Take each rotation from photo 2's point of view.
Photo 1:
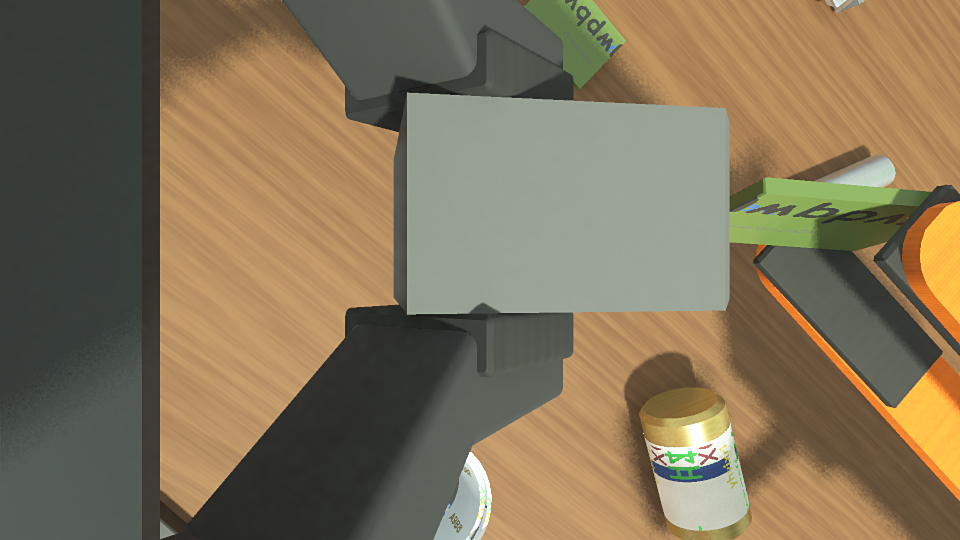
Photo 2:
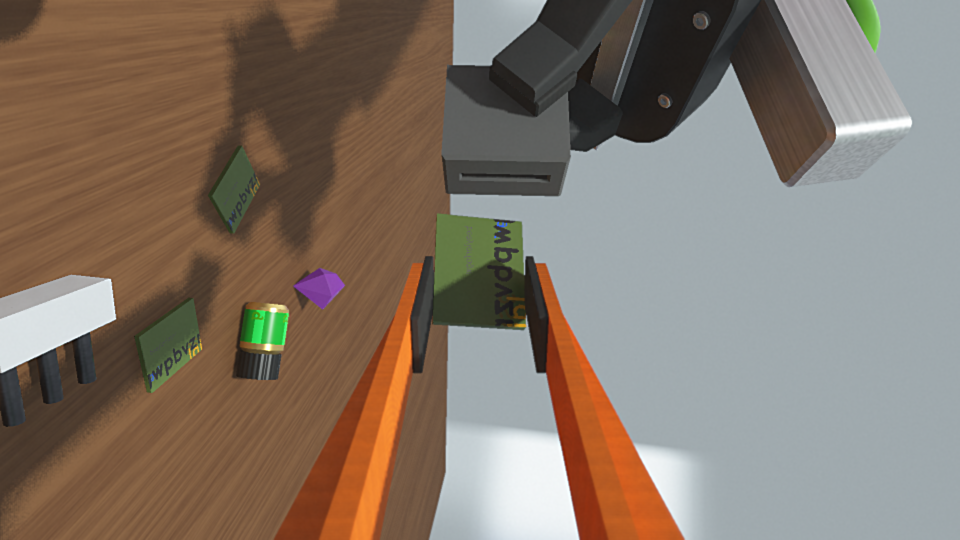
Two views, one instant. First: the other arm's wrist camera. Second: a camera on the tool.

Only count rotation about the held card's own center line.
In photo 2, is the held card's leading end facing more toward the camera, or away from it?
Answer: away

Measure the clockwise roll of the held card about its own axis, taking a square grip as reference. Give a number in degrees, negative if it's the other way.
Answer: 10

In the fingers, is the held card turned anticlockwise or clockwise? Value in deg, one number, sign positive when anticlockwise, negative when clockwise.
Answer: -10
